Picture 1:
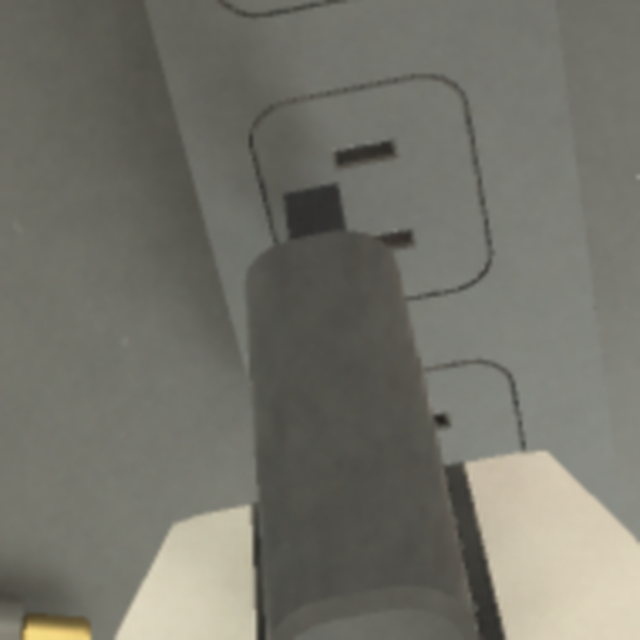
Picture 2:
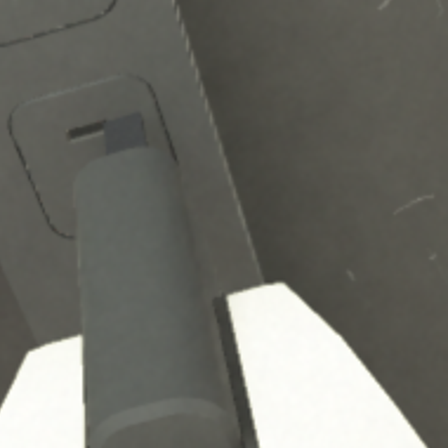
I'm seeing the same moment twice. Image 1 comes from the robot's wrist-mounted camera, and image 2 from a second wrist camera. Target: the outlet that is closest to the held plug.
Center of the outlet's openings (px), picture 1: (373, 199)
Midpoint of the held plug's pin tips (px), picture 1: (323, 235)
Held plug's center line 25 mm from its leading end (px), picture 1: (345, 387)
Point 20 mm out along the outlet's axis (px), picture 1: (396, 312)
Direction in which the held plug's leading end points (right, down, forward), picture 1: [-0.02, -0.46, 0.89]
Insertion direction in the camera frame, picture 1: [-0.02, -0.46, 0.89]
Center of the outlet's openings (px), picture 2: (99, 160)
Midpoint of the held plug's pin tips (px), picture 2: (134, 149)
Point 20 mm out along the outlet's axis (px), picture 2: (107, 242)
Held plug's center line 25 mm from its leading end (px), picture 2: (150, 255)
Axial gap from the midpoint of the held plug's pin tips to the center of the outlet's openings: 2.2 mm
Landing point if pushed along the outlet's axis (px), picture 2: (133, 141)
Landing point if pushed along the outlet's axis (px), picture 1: (321, 224)

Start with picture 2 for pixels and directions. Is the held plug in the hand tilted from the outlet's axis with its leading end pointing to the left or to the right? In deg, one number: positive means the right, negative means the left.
0

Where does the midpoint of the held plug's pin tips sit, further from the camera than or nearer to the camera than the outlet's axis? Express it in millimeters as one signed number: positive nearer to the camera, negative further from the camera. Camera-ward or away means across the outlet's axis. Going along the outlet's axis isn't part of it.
3.2

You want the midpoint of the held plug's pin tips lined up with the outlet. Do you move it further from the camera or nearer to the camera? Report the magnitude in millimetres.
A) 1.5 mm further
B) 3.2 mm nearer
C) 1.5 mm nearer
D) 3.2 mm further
D

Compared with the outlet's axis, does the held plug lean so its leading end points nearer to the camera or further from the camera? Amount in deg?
0 degrees

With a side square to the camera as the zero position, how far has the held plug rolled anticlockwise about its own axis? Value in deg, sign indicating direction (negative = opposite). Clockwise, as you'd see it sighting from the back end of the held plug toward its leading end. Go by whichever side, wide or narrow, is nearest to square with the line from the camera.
11
